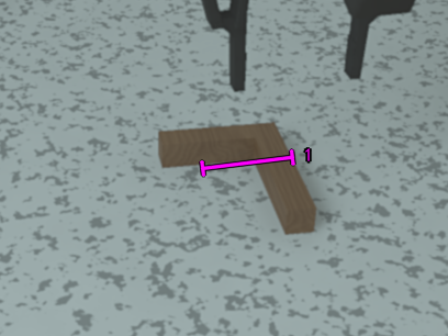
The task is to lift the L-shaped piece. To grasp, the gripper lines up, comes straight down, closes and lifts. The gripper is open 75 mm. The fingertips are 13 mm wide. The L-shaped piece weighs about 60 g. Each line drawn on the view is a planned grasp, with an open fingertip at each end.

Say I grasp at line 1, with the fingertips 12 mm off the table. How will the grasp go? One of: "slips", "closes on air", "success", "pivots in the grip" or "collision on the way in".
success
